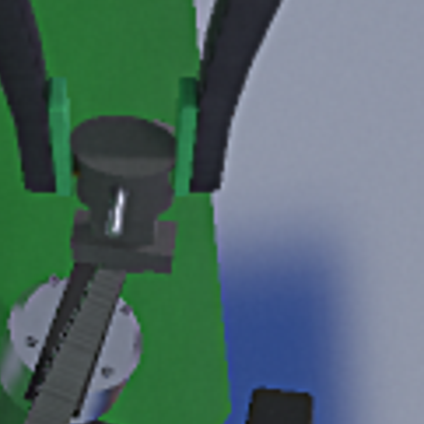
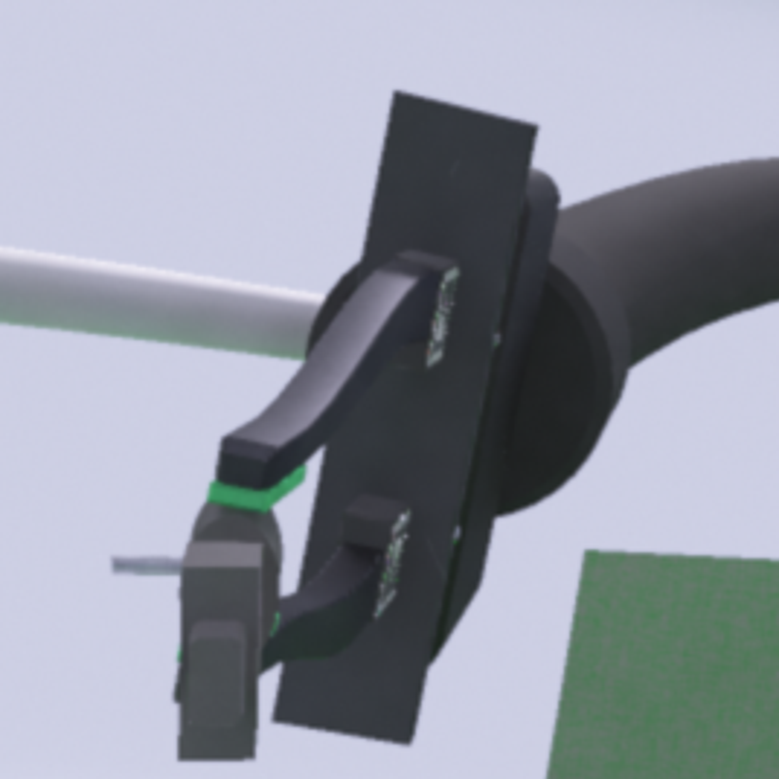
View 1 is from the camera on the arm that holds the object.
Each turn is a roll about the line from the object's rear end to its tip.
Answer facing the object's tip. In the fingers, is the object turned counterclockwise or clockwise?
Counterclockwise

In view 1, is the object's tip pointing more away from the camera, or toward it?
Away
